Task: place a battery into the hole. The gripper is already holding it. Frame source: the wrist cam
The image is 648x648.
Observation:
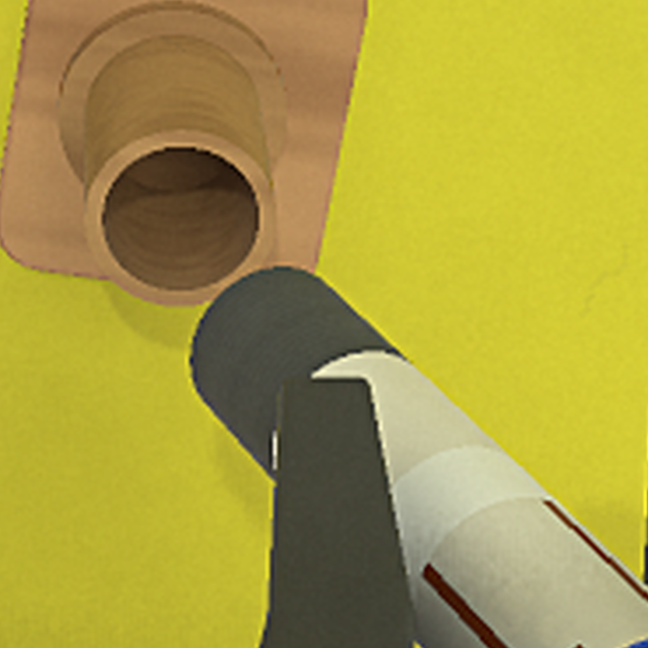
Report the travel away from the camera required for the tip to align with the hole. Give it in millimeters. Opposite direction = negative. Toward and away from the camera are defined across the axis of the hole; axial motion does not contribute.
2.7
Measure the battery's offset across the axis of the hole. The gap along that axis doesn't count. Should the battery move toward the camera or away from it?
away
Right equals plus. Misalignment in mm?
4.7 mm
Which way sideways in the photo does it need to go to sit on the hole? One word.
left
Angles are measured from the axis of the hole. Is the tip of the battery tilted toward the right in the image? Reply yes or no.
no
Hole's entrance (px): x=180, y=219
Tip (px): x=265, y=342
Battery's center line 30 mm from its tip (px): x=504, y=590
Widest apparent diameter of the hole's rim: 157 px
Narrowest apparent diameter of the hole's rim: 143 px
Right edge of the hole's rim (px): x=259, y=211
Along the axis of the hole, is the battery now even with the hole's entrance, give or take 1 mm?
No
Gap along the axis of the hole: 24.6 mm
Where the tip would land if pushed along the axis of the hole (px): x=243, y=177
